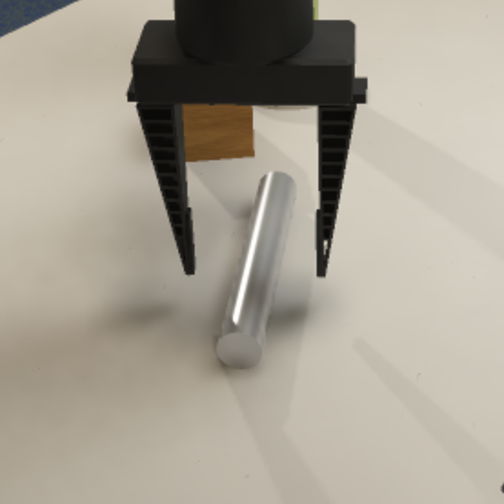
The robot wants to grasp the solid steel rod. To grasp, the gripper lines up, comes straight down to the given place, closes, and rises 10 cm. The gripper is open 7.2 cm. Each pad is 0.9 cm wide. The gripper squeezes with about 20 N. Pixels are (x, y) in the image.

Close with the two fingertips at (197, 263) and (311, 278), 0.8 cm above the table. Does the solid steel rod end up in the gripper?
Yes
